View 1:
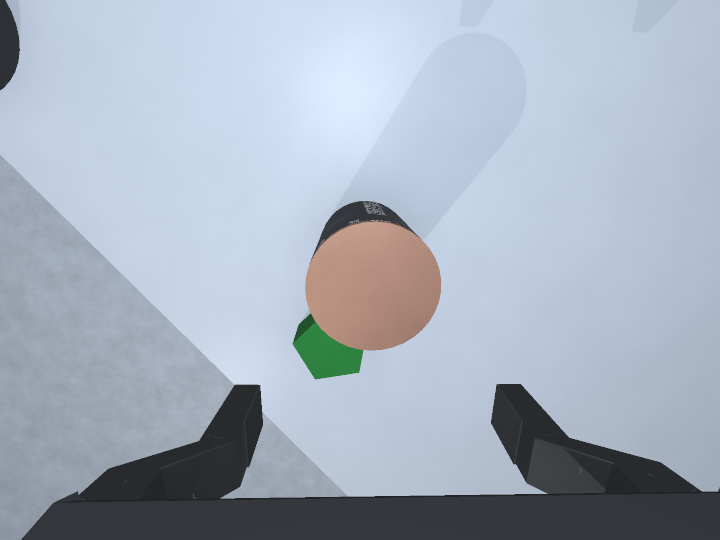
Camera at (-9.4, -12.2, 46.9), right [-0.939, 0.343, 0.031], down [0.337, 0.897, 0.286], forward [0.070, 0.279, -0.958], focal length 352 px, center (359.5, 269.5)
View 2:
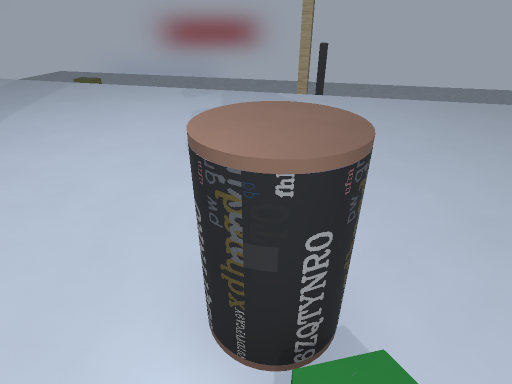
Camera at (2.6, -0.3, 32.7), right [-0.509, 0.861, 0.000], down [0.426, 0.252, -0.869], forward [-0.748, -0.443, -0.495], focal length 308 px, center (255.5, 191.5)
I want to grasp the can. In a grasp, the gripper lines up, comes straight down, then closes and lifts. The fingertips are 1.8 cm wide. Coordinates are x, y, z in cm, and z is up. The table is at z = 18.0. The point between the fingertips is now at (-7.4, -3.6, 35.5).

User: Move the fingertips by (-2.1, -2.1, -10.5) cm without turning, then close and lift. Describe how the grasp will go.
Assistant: A finger hits the can on the way in.

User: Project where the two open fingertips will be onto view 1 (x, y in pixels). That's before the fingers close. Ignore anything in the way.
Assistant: (316, 262) and (453, 264)

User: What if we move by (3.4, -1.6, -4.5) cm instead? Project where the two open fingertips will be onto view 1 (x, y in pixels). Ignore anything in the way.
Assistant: (206, 341) and (385, 341)

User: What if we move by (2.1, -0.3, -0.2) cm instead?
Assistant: (210, 412) and (439, 411)

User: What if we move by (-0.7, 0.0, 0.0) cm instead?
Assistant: (279, 399) and (511, 398)

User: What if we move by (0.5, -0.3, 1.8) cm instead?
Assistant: (231, 436) and (499, 434)

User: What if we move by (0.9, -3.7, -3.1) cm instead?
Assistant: (223, 298) and (425, 299)

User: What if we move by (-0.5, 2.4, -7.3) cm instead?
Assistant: (314, 354) and (462, 354)

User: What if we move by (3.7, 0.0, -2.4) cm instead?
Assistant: (198, 395) and (394, 394)

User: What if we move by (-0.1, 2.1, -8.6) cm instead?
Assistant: (308, 340) and (448, 341)
